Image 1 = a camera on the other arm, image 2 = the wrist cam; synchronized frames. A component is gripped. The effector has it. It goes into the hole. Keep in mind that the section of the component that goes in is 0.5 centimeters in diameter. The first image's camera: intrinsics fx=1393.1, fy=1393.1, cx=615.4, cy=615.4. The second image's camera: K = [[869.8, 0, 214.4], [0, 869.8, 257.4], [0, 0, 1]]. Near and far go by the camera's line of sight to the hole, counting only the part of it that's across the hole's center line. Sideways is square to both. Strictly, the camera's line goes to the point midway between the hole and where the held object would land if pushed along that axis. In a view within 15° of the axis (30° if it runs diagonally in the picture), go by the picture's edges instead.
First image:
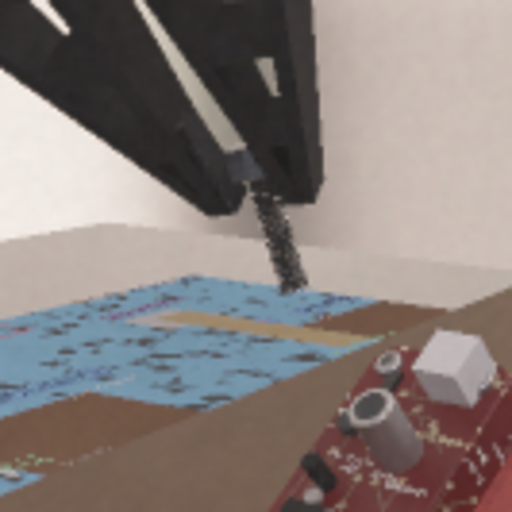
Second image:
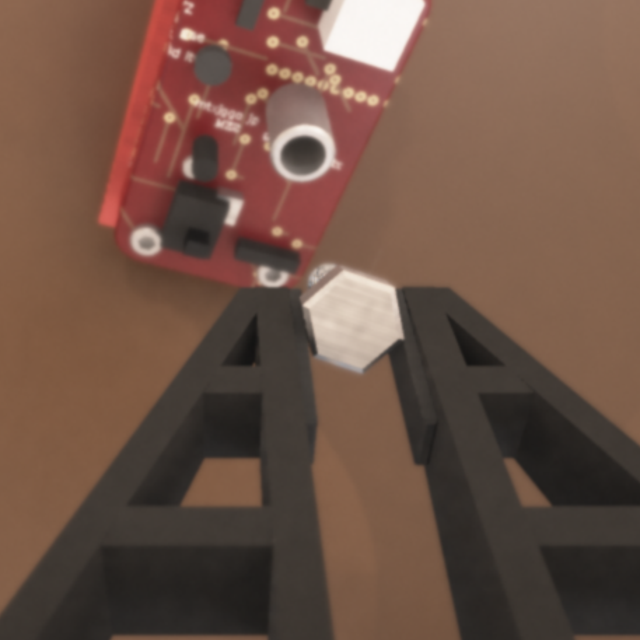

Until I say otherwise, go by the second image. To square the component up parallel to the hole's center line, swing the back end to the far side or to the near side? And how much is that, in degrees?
30.4 deg to the far side
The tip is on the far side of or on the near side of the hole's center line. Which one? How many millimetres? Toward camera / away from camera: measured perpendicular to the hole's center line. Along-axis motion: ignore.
0.1 mm to the far side
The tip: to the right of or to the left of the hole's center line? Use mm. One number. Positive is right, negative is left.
0.6
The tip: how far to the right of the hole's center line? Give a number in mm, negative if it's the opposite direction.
0.6
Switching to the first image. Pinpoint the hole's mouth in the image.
(369, 406)
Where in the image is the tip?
(295, 289)
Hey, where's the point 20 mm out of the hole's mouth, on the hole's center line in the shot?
(316, 326)
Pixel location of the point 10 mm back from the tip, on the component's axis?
(275, 226)
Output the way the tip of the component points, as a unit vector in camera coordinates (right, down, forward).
[0.21, 0.89, 0.41]
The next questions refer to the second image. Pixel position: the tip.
(329, 285)
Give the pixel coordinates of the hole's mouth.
(303, 155)
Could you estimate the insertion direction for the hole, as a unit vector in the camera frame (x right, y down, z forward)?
[0.00, -0.60, 0.80]
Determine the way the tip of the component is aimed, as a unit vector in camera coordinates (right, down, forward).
[0.04, -0.11, 0.99]
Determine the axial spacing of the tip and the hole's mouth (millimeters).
28.2
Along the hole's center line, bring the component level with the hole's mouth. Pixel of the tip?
(307, 155)
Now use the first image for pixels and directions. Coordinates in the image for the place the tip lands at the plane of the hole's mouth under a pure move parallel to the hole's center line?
(372, 406)
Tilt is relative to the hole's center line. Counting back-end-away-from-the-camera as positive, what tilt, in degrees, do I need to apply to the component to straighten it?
-25.8 degrees
